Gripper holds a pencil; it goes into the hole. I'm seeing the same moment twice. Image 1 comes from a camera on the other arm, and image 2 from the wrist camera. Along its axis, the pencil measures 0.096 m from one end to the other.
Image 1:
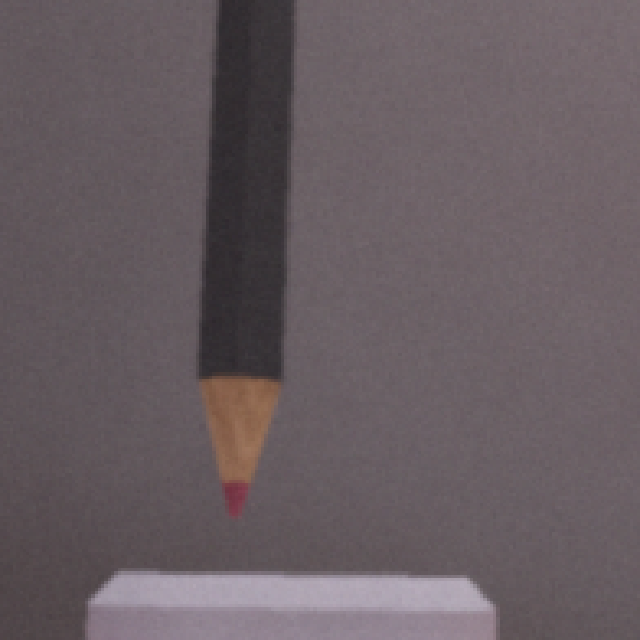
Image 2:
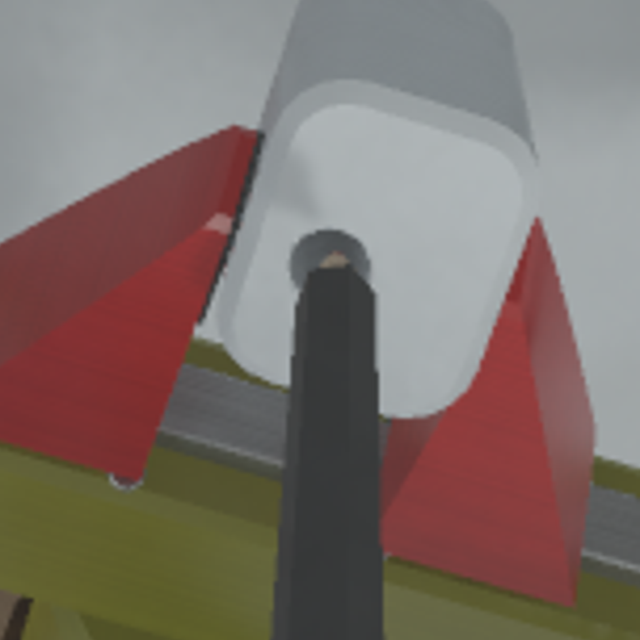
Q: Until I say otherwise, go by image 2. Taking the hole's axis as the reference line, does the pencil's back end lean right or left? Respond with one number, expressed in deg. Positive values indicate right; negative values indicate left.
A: 1

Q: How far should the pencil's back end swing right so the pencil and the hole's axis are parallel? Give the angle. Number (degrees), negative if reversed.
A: -1

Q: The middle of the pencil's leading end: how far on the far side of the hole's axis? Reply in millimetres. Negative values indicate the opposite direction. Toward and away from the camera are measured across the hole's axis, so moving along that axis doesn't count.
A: -4

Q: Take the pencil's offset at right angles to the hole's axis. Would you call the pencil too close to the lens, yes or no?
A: Yes
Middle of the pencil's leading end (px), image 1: (234, 517)
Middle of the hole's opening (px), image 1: (234, 574)
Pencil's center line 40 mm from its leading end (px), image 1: (255, 47)
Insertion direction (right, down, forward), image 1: [-0.01, 0.95, -0.31]
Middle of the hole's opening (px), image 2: (329, 268)
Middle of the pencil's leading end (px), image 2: (336, 253)
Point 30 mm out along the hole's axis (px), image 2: (316, 411)
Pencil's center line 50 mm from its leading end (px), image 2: (329, 528)
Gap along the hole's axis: 4 mm
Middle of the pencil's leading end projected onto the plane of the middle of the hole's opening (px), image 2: (338, 236)
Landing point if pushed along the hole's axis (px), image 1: (233, 574)

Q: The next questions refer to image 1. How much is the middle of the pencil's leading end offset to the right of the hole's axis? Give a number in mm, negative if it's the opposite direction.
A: 0

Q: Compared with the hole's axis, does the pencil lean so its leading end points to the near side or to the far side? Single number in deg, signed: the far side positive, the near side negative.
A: -1

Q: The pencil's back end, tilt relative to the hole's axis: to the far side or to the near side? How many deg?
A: Far side, 1°
